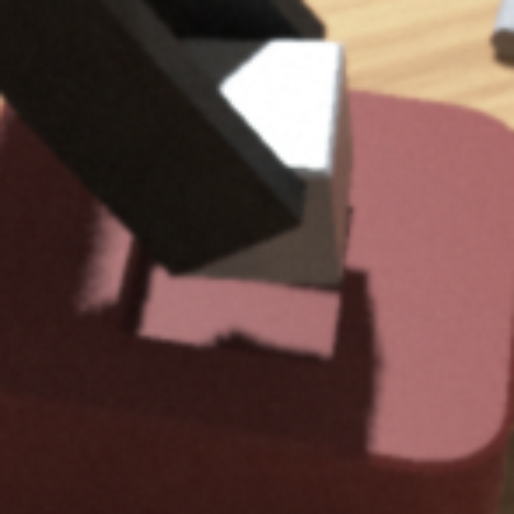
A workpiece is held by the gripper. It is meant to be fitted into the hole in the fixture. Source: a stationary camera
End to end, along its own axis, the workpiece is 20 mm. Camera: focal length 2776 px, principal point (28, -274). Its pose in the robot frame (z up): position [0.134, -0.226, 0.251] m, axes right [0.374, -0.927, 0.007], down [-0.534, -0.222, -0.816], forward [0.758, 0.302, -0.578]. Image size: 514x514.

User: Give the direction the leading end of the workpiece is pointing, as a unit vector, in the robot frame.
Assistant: [0.15, -0.09, -0.98]
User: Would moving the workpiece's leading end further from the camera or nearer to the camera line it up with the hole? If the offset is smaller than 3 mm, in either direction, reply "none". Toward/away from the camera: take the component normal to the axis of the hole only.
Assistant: none
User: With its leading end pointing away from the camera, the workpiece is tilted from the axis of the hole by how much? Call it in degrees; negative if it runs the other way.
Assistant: 7
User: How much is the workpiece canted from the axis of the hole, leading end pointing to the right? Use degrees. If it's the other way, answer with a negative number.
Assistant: 7
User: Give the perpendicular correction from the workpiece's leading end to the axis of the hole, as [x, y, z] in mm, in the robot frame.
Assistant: [-0.7, 3.1, 0.0]
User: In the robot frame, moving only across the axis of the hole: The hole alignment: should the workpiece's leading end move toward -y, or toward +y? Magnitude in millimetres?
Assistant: 3.1 mm +y
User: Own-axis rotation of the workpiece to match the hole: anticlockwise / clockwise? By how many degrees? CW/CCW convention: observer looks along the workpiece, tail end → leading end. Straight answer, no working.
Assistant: 2 degrees clockwise
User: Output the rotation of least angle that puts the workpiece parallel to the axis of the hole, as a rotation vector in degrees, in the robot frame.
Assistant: [5, 9, 0]
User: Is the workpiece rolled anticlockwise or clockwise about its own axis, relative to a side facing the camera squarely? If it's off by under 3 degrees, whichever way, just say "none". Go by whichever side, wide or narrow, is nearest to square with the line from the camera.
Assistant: Clockwise
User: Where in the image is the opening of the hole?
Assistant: (234, 267)
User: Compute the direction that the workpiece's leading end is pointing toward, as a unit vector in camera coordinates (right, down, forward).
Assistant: [0.14, 0.74, 0.66]
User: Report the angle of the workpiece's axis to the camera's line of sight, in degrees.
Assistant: 38
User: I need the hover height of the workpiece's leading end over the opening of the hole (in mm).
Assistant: 8.1
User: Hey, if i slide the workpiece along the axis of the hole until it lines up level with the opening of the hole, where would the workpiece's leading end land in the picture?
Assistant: (262, 270)
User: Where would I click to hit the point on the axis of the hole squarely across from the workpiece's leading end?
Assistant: (238, 215)
